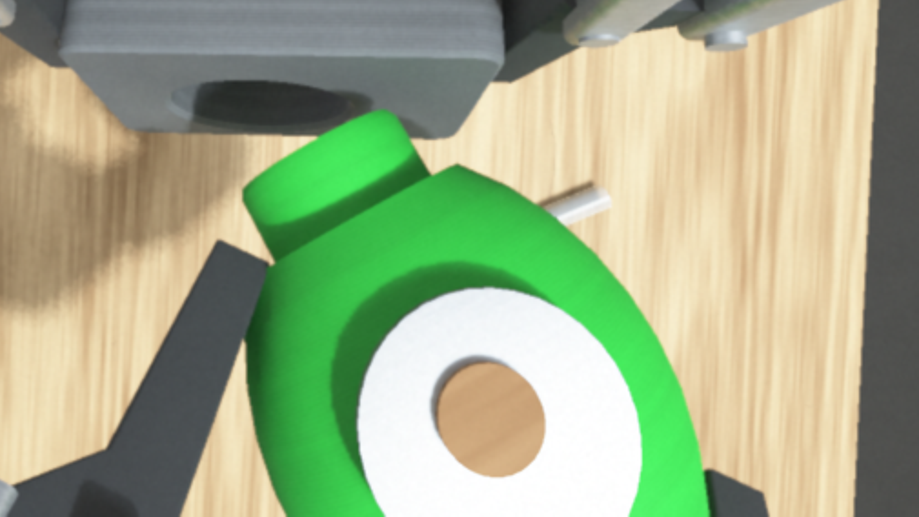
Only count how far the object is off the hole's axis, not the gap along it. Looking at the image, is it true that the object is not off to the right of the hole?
No

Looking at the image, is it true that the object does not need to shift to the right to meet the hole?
Yes

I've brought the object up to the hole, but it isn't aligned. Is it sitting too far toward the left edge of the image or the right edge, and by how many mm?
The right edge, 9.1 mm

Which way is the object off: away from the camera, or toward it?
toward

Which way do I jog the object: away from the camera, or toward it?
away

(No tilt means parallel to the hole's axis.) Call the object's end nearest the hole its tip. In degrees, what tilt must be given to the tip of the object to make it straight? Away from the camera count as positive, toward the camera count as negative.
+3°

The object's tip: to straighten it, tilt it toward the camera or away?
Away, by 3°.

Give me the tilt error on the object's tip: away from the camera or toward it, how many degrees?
Toward the camera, 3°

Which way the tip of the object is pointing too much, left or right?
It points too much to the left.
